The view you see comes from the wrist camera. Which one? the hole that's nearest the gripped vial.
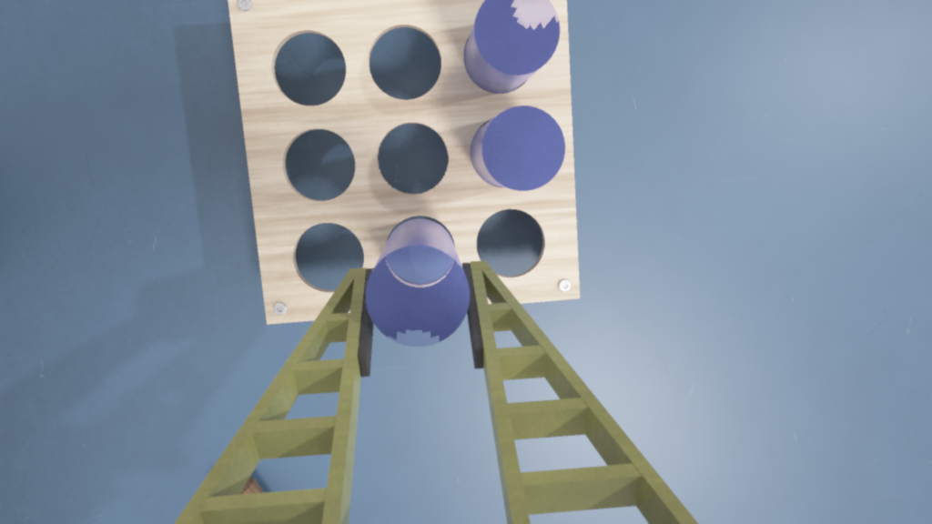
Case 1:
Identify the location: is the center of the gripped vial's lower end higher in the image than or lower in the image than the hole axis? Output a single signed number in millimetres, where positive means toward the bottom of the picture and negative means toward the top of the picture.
+0.3

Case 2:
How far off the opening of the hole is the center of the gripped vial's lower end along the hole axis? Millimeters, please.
Can't tell exactly from nearly end-on: about 0 to 19 mm. A look from the side would settle it.

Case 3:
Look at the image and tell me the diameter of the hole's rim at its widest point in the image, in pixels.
70 px

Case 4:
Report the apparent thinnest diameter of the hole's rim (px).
69 px

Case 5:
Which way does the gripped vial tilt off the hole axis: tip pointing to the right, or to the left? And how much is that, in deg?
0°

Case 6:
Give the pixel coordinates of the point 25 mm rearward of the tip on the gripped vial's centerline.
(419, 263)

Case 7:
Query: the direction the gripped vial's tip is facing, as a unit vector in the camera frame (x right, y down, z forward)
[-0.06, -0.15, 0.99]

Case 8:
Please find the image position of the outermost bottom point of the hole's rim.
(420, 285)

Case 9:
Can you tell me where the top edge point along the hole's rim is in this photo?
(420, 215)

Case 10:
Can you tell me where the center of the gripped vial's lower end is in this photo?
(420, 252)

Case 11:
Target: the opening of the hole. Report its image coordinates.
(420, 250)

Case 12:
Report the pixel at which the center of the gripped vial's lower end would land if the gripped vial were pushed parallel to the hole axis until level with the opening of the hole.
(420, 251)

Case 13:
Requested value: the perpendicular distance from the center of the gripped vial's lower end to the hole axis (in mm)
0.3 mm
